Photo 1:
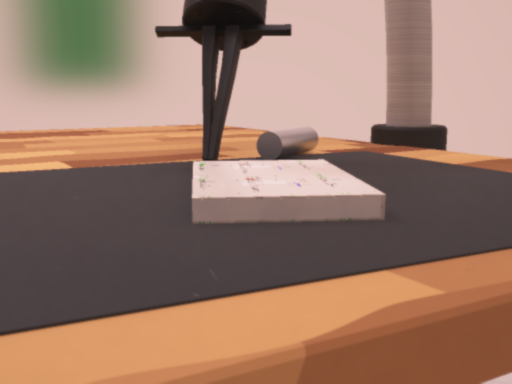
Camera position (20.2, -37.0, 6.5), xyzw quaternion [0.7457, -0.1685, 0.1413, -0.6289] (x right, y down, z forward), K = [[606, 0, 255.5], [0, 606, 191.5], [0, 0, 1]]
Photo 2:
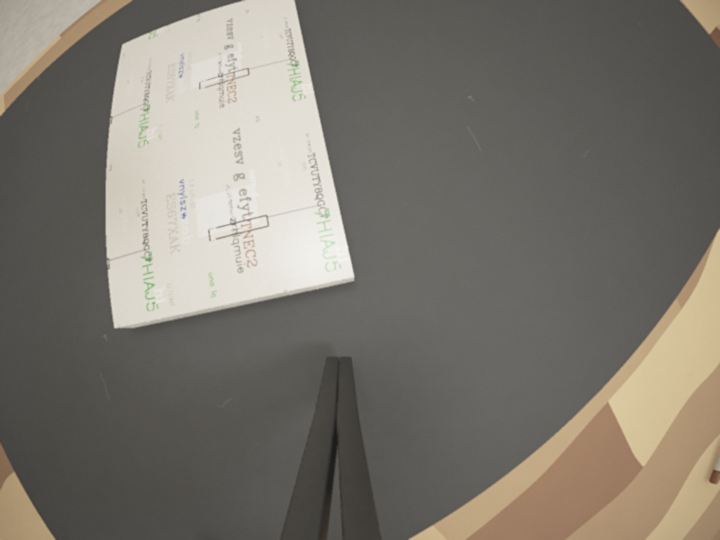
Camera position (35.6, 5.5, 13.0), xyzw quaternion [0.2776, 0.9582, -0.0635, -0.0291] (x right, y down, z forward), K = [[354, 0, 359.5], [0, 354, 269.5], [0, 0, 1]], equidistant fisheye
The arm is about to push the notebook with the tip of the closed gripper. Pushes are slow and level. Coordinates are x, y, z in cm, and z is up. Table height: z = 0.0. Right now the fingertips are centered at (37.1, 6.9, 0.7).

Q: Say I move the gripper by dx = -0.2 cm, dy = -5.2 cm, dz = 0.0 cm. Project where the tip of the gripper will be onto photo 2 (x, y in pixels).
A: (267, 248)

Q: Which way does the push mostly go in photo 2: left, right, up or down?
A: up

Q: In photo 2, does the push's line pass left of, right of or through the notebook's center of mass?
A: Through it

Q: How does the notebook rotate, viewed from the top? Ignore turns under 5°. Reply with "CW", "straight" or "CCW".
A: straight

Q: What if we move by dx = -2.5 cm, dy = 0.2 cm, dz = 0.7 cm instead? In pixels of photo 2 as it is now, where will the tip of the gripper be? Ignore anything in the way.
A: (407, 343)

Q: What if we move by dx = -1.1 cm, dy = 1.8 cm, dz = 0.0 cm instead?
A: (394, 401)

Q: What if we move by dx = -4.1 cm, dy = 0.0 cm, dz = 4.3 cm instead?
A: (479, 308)
